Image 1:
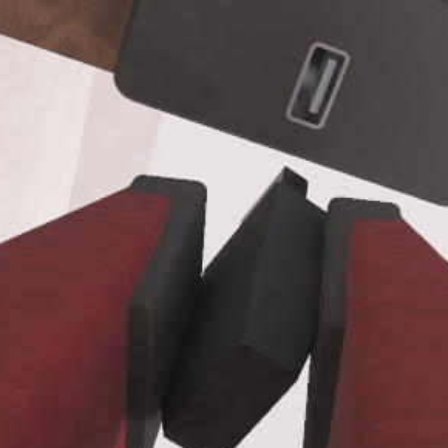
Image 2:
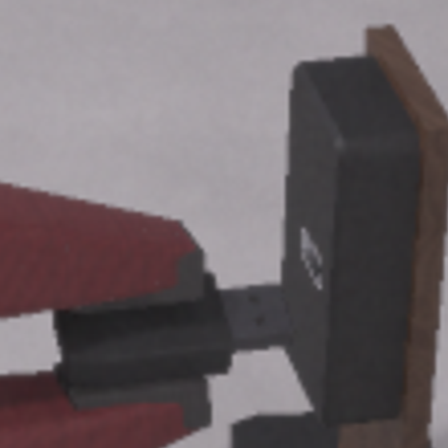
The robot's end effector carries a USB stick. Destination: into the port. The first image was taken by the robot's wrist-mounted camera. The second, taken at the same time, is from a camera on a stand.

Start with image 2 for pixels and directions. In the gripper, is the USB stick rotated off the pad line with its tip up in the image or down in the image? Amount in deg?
0°

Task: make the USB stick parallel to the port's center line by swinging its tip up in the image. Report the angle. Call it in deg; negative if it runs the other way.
0

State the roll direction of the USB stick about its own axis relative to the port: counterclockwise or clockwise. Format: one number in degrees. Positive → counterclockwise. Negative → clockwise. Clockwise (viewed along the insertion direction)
-17

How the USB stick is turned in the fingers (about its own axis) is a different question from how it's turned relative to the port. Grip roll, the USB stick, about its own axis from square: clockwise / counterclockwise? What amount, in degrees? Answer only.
31° clockwise

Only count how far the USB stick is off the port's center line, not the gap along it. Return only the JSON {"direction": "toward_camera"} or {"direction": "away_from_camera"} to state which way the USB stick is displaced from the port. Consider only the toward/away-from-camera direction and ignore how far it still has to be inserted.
{"direction": "toward_camera"}

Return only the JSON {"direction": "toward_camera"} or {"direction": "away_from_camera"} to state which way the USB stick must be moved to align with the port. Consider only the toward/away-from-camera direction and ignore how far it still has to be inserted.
{"direction": "away_from_camera"}
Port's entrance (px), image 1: (317, 86)
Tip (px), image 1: (274, 200)
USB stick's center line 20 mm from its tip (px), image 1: (258, 275)
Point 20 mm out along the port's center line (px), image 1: (311, 136)
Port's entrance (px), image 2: (311, 258)
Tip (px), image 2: (285, 314)
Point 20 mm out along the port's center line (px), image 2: (207, 270)
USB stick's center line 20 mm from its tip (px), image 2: (179, 327)
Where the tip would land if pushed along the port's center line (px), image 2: (335, 308)
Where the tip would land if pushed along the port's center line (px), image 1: (280, 173)

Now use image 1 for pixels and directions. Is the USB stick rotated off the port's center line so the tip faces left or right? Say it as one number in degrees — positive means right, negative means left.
0

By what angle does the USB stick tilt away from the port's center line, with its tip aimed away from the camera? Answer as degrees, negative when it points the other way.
+1
